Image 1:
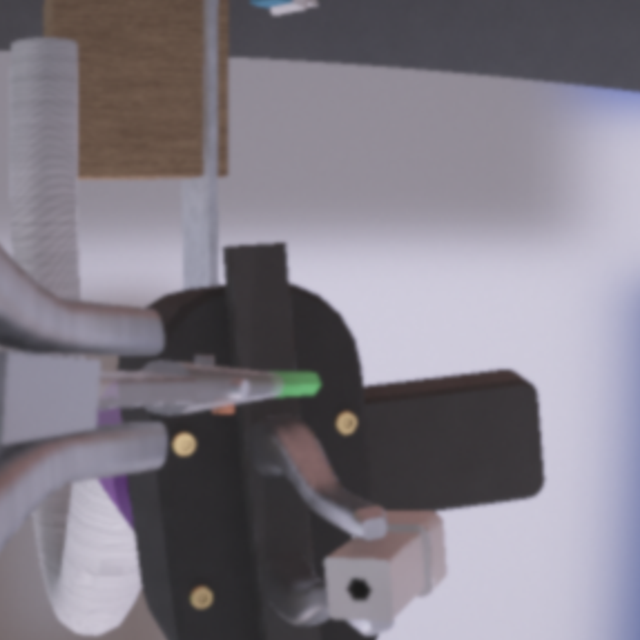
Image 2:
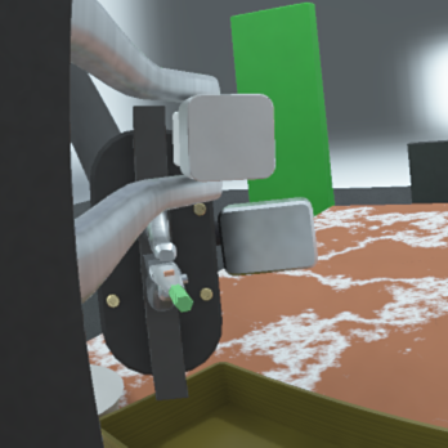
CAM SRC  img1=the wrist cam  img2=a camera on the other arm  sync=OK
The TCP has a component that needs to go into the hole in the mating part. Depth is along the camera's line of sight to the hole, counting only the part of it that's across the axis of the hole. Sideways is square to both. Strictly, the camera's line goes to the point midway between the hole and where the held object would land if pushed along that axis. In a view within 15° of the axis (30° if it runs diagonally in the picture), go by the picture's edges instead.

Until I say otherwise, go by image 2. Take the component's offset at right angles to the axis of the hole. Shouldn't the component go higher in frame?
Yes
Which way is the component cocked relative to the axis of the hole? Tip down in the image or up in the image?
Up
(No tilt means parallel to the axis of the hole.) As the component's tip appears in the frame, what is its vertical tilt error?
Tip tilted up
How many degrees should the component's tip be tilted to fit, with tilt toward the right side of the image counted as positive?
4°
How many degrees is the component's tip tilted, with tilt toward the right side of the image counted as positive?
-4°
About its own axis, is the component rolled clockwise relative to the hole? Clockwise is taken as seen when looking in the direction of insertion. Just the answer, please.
Yes
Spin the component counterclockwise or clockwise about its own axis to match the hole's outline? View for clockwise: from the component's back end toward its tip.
Counterclockwise
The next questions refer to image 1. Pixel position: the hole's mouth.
x=359, y=589
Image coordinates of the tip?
x=310, y=383
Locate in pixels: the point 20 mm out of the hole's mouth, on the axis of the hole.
x=305, y=635
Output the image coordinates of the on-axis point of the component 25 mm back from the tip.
x=238, y=385
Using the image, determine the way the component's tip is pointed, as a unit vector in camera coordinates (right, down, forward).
[0.31, 0.06, 0.95]
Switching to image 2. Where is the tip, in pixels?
x=184, y=303
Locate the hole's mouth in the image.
x=200, y=138
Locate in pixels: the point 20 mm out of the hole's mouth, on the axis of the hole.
x=183, y=138
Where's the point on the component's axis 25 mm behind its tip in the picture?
x=172, y=285
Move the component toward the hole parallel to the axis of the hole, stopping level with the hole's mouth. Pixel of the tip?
x=184, y=304
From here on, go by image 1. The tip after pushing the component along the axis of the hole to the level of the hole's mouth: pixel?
x=311, y=382
